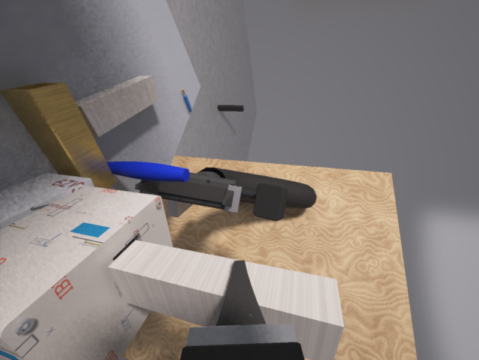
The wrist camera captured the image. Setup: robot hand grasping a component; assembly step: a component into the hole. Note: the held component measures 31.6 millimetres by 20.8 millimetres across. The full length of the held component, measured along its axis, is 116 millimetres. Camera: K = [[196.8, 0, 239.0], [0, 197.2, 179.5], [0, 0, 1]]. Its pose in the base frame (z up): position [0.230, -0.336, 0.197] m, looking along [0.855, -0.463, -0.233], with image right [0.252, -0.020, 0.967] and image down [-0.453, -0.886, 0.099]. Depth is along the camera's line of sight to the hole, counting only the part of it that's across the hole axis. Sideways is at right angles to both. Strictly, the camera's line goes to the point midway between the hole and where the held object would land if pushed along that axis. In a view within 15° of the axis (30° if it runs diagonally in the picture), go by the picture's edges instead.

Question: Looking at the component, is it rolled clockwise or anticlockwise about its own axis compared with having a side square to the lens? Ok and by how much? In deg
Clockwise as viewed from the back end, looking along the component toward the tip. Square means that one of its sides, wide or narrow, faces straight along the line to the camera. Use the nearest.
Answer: Clockwise, 31 deg

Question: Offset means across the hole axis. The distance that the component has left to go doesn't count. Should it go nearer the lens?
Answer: No

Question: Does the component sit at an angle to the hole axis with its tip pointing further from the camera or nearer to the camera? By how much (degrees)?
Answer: Further, 3 deg

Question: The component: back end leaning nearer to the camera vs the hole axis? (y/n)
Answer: Yes

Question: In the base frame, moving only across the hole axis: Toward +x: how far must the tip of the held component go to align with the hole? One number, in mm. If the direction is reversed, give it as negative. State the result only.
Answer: 6

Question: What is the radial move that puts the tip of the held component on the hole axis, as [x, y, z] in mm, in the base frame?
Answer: [6.5, -1.6, 0.0]

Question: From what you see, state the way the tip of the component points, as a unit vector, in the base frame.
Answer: [0.03, -0.05, -1.00]

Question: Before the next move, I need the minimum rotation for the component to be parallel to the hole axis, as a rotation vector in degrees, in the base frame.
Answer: [3, 2, 0]

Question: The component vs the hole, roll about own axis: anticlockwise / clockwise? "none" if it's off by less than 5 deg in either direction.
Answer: none
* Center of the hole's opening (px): (134, 263)
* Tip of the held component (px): (131, 270)
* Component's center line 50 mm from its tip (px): (203, 289)
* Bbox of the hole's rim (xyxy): [112, 232, 150, 294]
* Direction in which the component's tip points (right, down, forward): [-0.96, -0.07, 0.28]
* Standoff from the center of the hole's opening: 4 mm
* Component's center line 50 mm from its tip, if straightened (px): (205, 289)
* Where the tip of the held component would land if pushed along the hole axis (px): (125, 269)
